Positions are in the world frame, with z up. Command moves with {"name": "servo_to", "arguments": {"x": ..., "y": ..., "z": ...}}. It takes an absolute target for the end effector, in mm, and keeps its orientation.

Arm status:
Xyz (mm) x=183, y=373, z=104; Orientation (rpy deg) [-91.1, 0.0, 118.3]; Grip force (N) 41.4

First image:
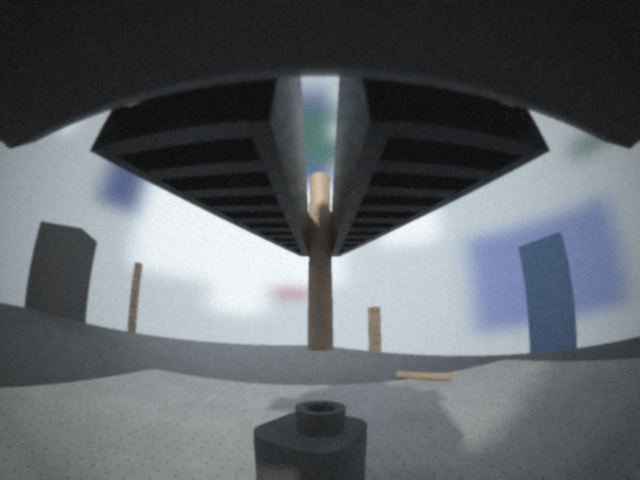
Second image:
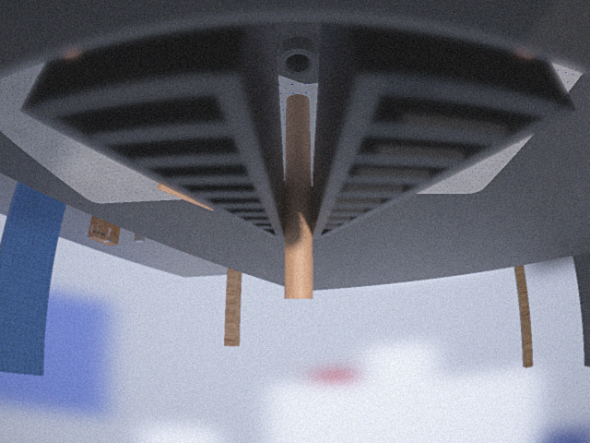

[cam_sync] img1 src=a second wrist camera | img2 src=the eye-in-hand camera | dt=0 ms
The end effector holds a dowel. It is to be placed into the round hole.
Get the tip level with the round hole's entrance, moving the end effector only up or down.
{"name": "servo_to", "arguments": {"x": 183, "y": 373, "z": 84}}
